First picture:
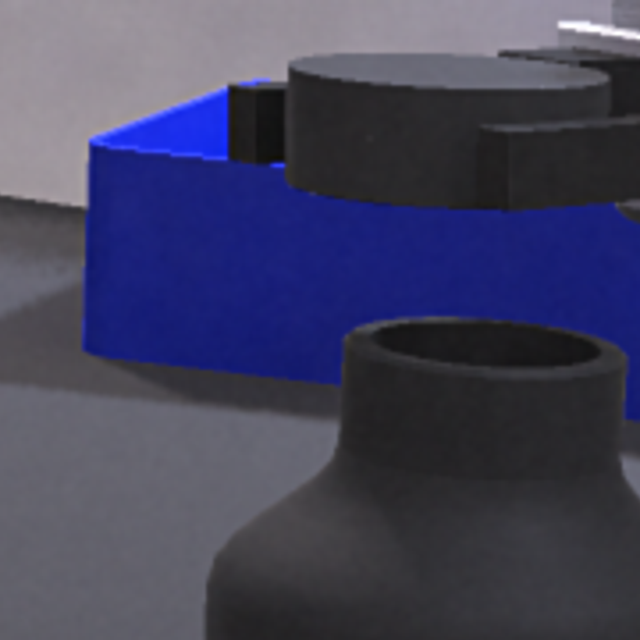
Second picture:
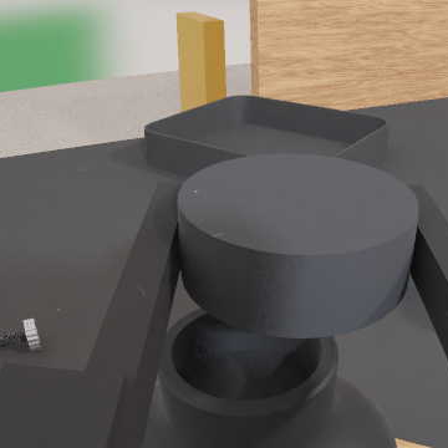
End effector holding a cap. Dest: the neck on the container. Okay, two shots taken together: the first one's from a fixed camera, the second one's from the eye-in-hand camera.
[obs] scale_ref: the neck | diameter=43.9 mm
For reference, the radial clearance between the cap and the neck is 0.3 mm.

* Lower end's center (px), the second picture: [294, 269]
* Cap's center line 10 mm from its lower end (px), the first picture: [447, 122]
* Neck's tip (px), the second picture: [246, 348]
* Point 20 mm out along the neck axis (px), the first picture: [494, 214]
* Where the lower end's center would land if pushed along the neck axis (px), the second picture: [293, 348]
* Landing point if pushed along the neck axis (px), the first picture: [437, 330]
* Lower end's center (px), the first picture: [445, 187]
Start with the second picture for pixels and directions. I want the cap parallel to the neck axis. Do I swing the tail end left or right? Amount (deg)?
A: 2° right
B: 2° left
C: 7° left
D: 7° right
B
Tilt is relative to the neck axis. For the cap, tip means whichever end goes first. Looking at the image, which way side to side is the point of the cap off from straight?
Left
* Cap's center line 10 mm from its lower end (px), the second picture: [297, 228]
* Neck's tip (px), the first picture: [486, 343]
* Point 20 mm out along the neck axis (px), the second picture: [243, 278]
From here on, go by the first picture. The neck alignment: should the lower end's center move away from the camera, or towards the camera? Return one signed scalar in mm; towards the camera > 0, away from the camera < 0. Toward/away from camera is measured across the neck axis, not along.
8.4
